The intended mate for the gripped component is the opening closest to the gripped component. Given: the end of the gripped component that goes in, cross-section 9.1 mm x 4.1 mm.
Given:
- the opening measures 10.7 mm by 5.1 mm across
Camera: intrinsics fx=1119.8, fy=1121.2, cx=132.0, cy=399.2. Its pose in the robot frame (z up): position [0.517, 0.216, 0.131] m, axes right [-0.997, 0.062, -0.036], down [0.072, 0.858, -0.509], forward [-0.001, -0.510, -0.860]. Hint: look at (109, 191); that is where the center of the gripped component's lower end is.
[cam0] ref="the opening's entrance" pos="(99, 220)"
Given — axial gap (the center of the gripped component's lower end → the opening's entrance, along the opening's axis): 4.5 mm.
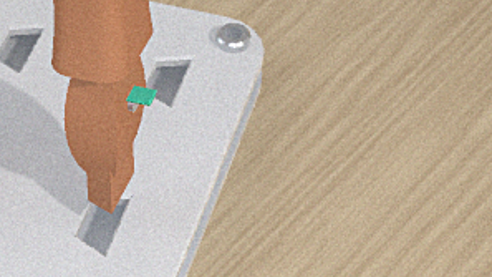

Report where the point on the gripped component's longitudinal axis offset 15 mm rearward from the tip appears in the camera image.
(105, 100)

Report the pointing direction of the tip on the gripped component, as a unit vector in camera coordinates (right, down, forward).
[0.02, 0.64, 0.77]

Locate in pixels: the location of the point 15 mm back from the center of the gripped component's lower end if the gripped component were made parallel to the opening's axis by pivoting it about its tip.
(103, 112)

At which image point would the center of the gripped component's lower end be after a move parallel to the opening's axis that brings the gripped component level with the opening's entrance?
(111, 212)

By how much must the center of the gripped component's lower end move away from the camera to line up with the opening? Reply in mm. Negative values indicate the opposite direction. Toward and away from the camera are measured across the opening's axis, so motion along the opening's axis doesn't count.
-1.2

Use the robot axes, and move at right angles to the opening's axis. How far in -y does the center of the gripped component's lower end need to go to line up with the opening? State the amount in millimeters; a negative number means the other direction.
-1.2

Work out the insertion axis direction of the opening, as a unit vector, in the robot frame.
[0.00, 0.00, -1.00]

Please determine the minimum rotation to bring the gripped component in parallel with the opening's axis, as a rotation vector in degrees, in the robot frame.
[-9, 2, 0]

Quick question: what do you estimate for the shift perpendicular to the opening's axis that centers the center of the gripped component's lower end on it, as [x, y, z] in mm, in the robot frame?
[1.7, 1.2, 0.0]

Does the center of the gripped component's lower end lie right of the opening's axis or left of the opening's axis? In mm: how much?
1.7 mm right

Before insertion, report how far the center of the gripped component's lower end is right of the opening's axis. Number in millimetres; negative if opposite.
+1.7

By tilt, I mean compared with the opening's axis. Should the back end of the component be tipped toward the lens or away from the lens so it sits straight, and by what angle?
Toward the lens, 8.8°
